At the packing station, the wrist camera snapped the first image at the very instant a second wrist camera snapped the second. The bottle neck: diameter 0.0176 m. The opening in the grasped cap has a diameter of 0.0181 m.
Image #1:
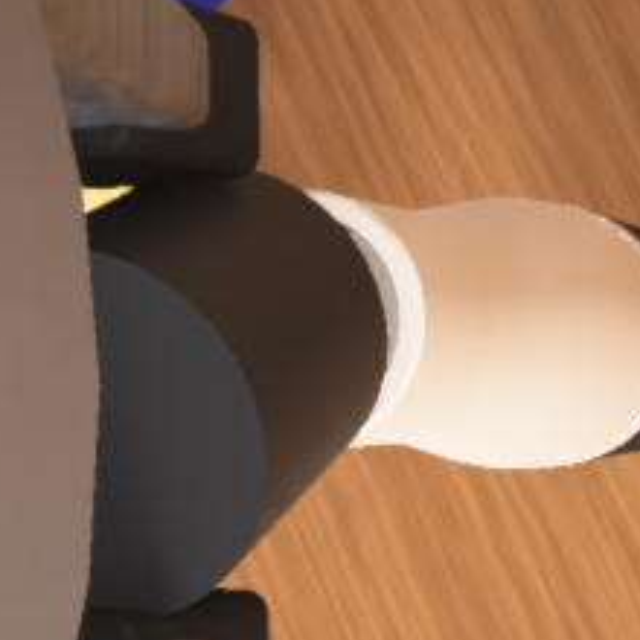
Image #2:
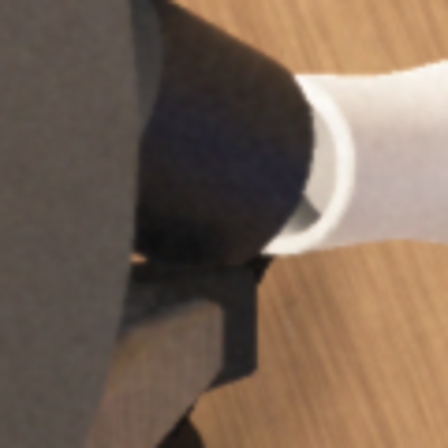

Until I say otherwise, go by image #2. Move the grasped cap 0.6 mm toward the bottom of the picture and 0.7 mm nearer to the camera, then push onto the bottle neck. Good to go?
Not yet. That move goes the wrong way. Tilt the grasped cap's tail end 18° toward the bottom of the picture, pivoting on its leading end. Move the grasped cap 0.6 mm toward the bottom of the picture and 0.7 mm further from the camera. Then slide it straight on.

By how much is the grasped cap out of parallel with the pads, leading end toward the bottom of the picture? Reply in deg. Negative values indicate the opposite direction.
18
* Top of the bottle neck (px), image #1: (298, 320)
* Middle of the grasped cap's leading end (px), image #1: (229, 327)
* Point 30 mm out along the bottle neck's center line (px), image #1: (74, 307)
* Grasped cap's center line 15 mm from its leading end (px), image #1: (127, 404)
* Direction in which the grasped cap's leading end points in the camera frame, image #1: [0.38, -0.28, 0.88]
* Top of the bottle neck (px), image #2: (275, 164)
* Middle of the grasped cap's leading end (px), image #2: (220, 161)
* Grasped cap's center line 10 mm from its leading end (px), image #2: (149, 129)
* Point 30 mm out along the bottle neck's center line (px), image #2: (55, 178)
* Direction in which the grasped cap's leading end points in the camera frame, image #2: [0.61, 0.32, 0.73]
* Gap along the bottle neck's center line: 9.6 mm
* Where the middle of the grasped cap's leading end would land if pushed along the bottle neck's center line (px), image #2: (281, 157)
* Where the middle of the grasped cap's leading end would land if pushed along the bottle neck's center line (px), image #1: (290, 330)

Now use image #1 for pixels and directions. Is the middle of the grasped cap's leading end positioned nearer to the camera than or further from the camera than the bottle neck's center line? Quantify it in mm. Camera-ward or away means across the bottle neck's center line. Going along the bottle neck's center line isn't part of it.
Further, 0.6 mm
